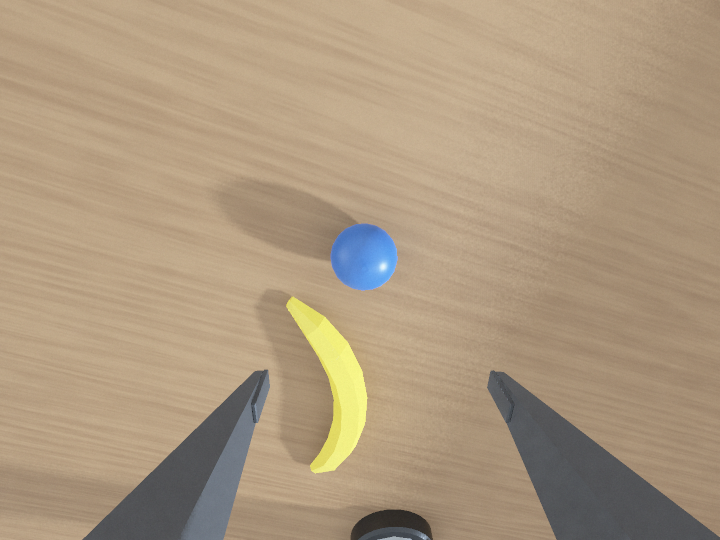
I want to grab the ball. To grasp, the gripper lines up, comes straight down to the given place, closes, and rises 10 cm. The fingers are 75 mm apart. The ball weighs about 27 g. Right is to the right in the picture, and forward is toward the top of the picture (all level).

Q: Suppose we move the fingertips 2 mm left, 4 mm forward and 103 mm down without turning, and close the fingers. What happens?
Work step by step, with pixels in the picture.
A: Open fingertips: (304, 260) and (424, 262)
Their height above the table: 36 mm
Way in: clear.
The fingers overlap it by 8 mm from their tips.
They meet a corner or a slope.
That's too steep for friction to hold.
Answer: It slips out of the fingers as they lift.
